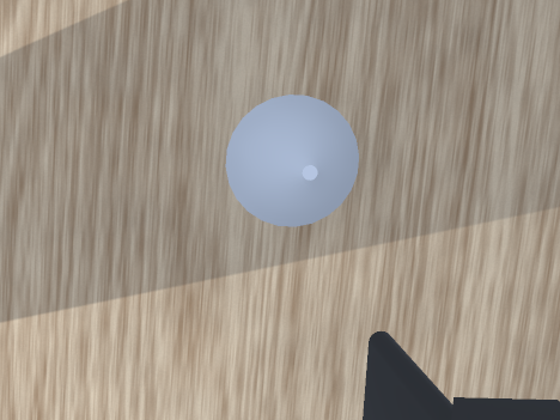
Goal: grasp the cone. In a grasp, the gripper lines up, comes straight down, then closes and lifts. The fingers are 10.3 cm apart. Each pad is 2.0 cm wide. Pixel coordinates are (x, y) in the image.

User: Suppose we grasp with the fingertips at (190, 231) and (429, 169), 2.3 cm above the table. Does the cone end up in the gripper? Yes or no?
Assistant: No
